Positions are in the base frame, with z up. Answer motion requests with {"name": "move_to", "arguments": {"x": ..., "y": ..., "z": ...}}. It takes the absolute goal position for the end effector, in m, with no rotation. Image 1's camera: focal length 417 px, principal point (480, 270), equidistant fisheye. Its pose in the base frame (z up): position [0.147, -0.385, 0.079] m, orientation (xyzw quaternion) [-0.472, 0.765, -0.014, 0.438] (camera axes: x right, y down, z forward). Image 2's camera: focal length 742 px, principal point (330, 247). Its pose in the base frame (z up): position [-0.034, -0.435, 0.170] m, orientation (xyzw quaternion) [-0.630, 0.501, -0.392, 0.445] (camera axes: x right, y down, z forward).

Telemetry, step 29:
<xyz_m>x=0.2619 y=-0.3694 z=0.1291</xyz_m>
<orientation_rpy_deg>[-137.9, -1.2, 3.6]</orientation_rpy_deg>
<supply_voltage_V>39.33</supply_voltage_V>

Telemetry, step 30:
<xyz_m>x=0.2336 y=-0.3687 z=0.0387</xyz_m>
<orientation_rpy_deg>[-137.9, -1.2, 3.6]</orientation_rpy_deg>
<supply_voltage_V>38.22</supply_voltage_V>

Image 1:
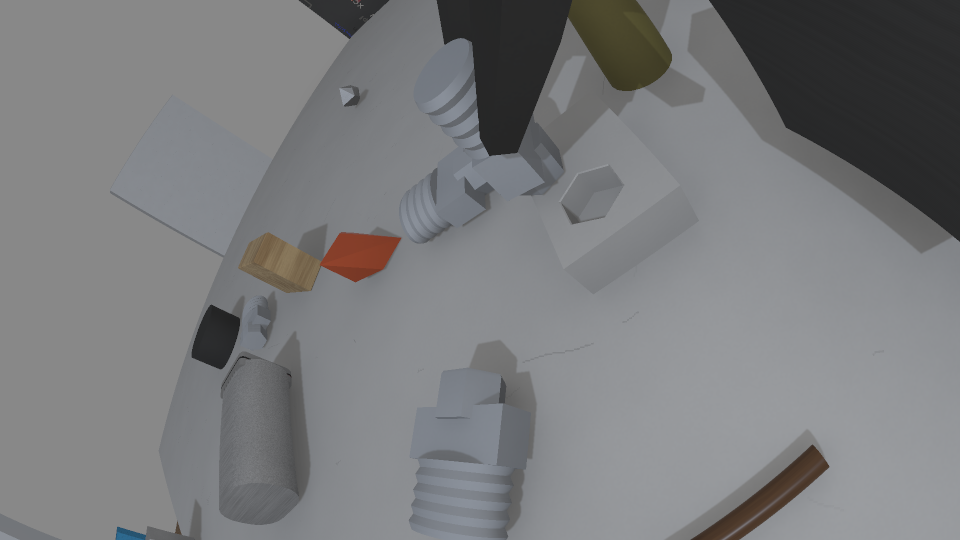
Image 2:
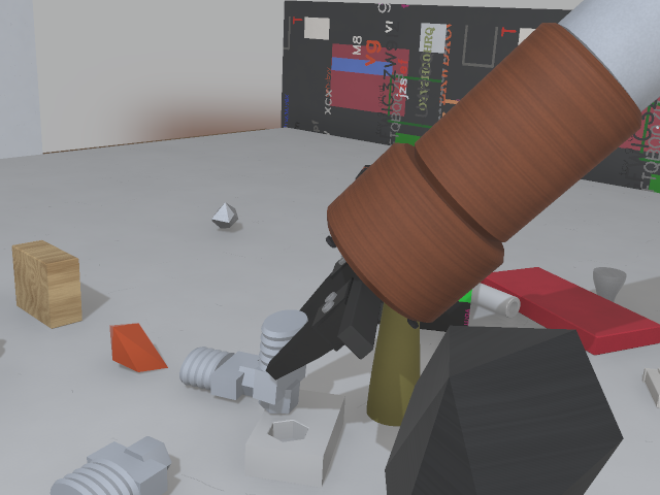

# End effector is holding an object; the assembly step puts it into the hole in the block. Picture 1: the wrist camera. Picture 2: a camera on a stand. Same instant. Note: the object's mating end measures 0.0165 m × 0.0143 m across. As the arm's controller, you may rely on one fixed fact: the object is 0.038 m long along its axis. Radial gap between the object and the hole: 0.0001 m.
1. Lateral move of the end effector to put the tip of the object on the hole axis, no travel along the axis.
{"name": "move_to", "arguments": {"x": 0.2176, "y": -0.3770, "z": 0.0387}}
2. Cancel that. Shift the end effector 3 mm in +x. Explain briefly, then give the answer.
Now at x=0.2336 y=-0.3687 z=0.0387
Move by x=0.0030 y=0.0000 z=0.0000
x: 0.2336 + 0.0030 = 0.2366
y: -0.3687 + 0.0000 = -0.3687
z: 0.0387 + 0.0000 = 0.0387
Answer: {"name": "move_to", "arguments": {"x": 0.2366, "y": -0.3687, "z": 0.0387}}
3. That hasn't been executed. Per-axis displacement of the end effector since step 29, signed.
x=-0.0283 y=0.0007 z=-0.0904
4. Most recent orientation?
[-137.9, -1.2, 3.6]
